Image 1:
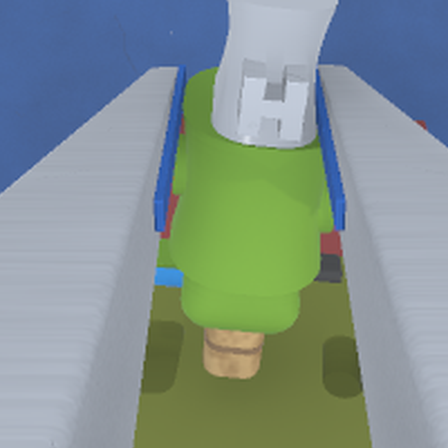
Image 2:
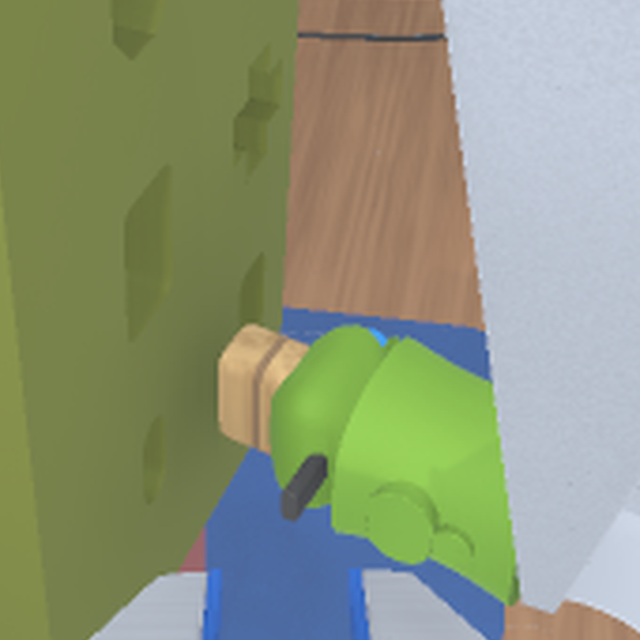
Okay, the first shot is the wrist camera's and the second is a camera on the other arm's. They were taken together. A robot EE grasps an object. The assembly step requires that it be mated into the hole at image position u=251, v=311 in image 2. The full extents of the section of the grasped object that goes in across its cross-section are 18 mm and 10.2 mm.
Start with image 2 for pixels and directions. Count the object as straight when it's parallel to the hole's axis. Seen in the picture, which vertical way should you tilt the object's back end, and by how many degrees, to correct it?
Up, 5.2°

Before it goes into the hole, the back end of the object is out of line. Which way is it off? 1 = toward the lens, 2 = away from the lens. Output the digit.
1

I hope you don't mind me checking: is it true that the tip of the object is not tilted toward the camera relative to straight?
Yes

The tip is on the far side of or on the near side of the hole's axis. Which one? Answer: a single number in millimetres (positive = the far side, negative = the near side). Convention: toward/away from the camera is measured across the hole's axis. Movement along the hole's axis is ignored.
-10.5

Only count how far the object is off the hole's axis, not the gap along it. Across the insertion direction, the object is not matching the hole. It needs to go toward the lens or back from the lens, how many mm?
Back from the lens, 10.5 mm.

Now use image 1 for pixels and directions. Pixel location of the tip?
[231, 341]

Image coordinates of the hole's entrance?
[152, 354]

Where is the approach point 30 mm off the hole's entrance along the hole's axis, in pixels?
[143, 218]

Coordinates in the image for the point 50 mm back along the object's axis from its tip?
[263, 101]

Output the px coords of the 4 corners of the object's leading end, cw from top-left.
[207, 306], [256, 311], [257, 380], [202, 374]

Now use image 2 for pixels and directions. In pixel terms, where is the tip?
[235, 379]

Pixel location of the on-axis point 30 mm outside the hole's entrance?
[437, 363]

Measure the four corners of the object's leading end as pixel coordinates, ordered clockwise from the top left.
[251, 317], [251, 398], [219, 439], [217, 358]

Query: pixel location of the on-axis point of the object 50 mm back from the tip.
[554, 508]

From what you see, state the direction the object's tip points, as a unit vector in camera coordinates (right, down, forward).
[-0.87, -0.36, 0.33]

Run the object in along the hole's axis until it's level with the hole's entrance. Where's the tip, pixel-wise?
[213, 372]

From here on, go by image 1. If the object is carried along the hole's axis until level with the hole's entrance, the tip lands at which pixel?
[231, 356]

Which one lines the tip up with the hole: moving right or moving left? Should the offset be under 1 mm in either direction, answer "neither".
Left

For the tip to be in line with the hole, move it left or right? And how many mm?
Left, 14.7 mm
